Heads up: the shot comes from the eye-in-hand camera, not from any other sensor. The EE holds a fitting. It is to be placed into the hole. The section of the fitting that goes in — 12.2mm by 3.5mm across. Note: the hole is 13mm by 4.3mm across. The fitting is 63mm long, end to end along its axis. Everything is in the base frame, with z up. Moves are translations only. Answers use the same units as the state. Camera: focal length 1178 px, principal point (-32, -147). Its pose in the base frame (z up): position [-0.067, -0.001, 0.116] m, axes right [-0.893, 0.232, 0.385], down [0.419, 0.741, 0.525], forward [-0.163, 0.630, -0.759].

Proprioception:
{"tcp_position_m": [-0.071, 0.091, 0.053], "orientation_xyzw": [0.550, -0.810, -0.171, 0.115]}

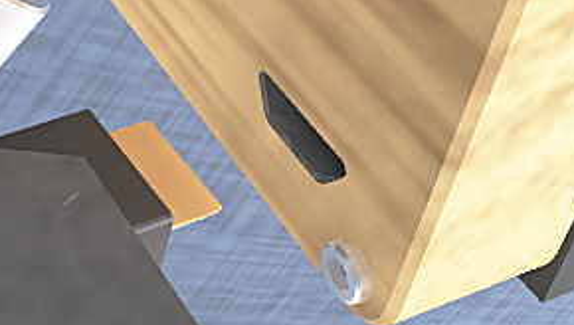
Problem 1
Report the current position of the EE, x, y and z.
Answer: [-0.071, 0.091, 0.053]
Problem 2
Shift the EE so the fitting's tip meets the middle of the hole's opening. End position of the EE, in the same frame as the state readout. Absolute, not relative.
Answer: [-0.082, 0.090, 0.056]
